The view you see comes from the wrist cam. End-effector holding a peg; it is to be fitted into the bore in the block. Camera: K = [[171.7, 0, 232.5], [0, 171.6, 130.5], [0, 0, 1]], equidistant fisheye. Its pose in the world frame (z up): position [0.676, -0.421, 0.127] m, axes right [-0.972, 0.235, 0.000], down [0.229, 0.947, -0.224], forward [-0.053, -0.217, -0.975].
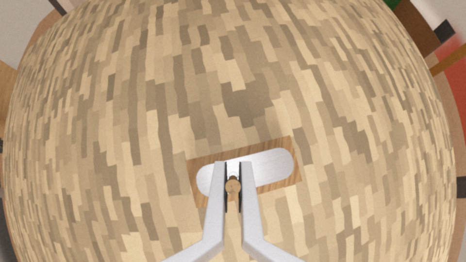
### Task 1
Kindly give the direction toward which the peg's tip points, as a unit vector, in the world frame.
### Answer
[0.00, 0.00, -1.00]
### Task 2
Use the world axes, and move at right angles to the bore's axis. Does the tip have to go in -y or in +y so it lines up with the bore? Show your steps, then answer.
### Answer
Move right ≈ 0.2 mm, along [-0.97, 0.23, 0.00]
Move down in the image ≈ -1.2 mm, along [0.23, 0.97, 0.00]
y: 0.2 × 0.23 + -1.2 × 0.97 = -1.1 mm
=> -y
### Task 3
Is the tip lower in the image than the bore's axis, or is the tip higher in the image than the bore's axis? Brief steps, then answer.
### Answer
Tip at (232, 179), bore at (233, 176)
Gap along the axis ≈ 13.9 mm
Pushed straight in, it lands at (232, 178)
Its miss has a component of 1.9 px down in the image
Scale that way ≈ 1.67 px/mm
Offset = 1.9 / 1.67 = 1.1 mm
=> lower
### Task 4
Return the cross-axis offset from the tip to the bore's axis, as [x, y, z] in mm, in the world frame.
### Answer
[-0.4, -1.1, 0.0]
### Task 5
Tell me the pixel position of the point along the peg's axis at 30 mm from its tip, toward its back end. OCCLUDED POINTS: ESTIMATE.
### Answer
(233, 184)
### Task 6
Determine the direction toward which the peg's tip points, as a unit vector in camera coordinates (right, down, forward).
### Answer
[0.00, 0.22, 0.98]
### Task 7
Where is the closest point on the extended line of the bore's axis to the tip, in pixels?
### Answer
(233, 177)
